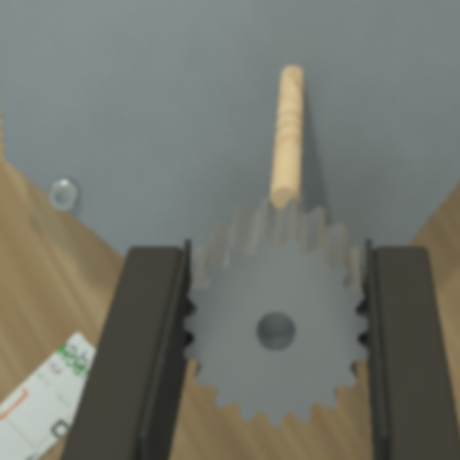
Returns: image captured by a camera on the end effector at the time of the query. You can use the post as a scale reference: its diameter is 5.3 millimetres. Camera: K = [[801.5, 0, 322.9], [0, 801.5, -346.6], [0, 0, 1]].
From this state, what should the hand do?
It's lined up and straight, so slide it straight on.
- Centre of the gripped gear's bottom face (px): [279, 285]
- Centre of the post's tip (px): [284, 201]
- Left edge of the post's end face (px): [269, 200]
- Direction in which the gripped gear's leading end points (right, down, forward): [0.00, 0.00, 1.00]
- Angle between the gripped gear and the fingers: 0°
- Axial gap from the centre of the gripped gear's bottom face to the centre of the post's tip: 19.2 mm
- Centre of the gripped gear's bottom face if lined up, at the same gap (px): [279, 286]
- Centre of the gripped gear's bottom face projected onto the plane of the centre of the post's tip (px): [284, 200]
